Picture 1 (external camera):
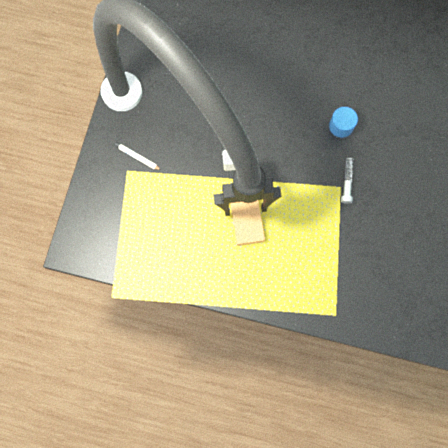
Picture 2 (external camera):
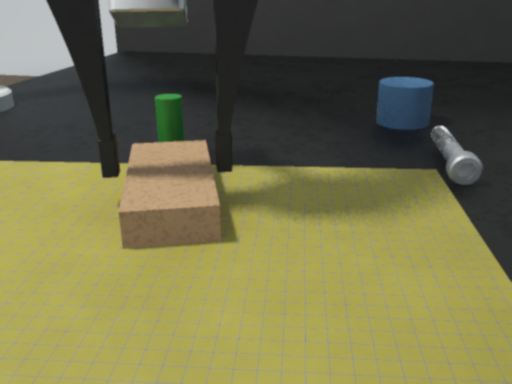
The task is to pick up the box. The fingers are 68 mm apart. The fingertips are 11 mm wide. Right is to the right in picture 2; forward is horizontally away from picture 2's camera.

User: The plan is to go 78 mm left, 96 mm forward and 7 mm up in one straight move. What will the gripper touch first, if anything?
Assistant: The box
